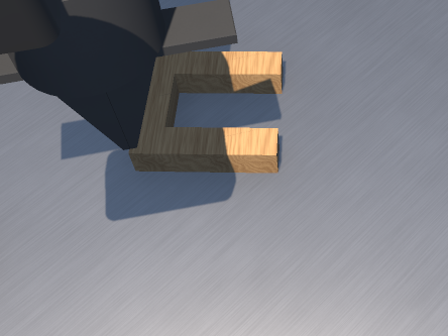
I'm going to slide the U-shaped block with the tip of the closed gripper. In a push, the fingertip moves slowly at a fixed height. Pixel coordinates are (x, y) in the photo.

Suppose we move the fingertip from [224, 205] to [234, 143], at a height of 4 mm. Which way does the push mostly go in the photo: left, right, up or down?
up

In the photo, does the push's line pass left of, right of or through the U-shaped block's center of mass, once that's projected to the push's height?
Right of it

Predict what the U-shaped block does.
It slides, and turns counterclockwise by about 15° (seen from above).
